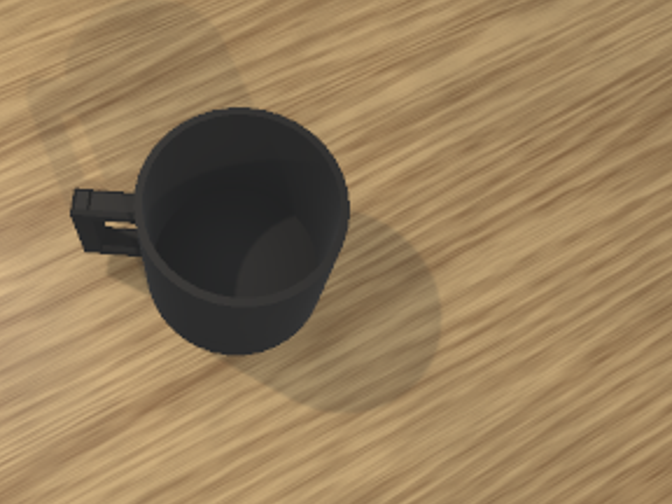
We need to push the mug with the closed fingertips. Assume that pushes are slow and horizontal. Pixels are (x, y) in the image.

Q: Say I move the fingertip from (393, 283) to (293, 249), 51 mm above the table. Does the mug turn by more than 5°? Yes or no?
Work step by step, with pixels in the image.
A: In the image, it goes mostly left.
The center of mass is at (224, 241). Projected to the push's height, it's at (225, 227).
The push's line passes through the center of mass.
Pushing left, through the center of mass, slides it with almost no turn.
Answer: No
